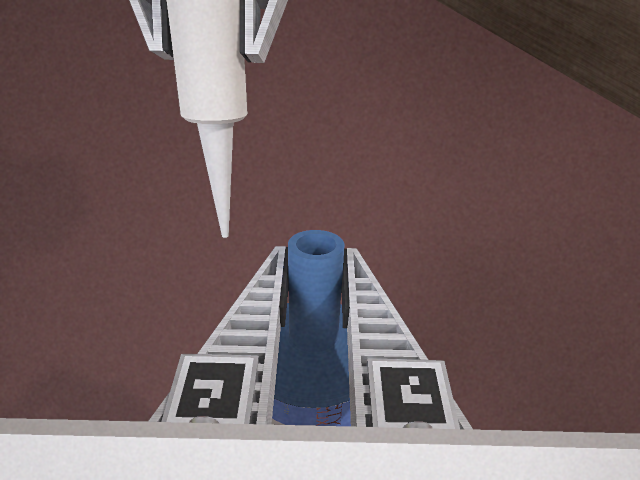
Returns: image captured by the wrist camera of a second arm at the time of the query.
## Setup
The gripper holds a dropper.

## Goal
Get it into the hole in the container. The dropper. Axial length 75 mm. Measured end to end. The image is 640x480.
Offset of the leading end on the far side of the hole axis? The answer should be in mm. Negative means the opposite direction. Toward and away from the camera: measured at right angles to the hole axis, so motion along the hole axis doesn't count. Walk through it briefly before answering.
Leading end at x=225, y=236, hole at x=316, y=243
Gap along the axis ≈ 0.2 mm
Pushed straight in, it lands at x=225, y=236
Its miss has a component of 10.8 px further from the camera
Scale that way ≈ 1.87 px/mm
Offset = 10.8 / 1.87 = 5.8 mm
Final answer: 5.8

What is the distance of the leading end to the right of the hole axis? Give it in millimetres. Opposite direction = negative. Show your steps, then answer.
Leading end at x=225, y=236, hole at x=316, y=243
Gap along the axis ≈ 0.2 mm
Pushed straight in, it lands at x=225, y=236
Its miss has a component of 90.4 px to the left
Scale that way ≈ 3.65 px/mm
Offset = 90.4 / 3.65 = 24.8 mm
Final answer: -24.8

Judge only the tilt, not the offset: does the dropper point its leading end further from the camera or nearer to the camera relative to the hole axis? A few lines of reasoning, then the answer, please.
Leading end at x=225, y=236
50 mm back along its center line: x=207, y=36
If it were straight, that would be at x=204, y=37
The difference has a component of 2.5 px further from the camera
At about 0.69 px/mm, that's 2.5 / 0.69 = 3.6 mm
Its rear end leans asin(3.6 / 50) = 4° that way, so its leading end points nearer to the camera
Final answer: Nearer
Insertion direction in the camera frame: [-0.03, 0.86, 0.52]
